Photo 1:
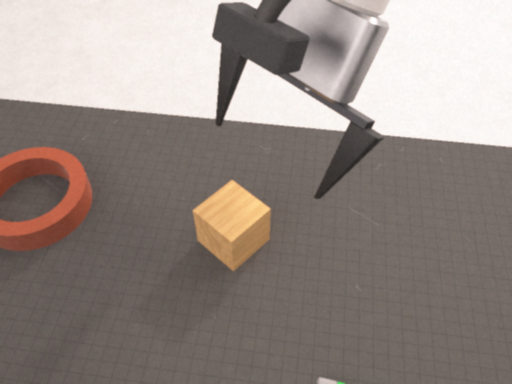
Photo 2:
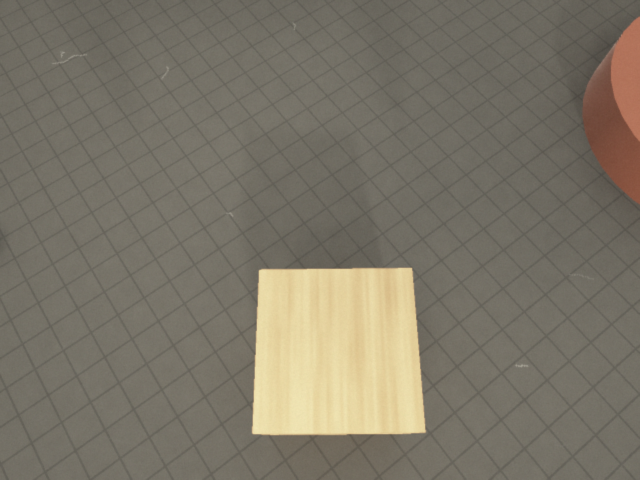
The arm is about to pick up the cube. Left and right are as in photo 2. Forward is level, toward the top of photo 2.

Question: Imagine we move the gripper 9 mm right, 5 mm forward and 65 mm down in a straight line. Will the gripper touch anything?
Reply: No
